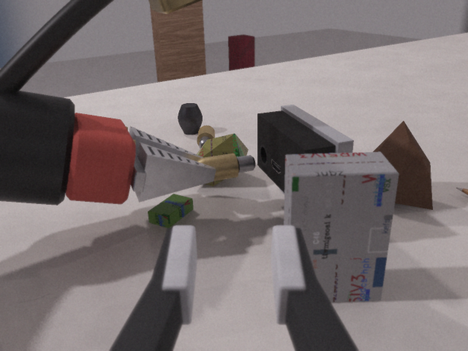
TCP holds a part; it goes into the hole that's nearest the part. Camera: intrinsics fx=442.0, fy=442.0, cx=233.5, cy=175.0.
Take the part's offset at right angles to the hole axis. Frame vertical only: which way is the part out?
Toward the bottom
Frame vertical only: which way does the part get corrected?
Toward the top
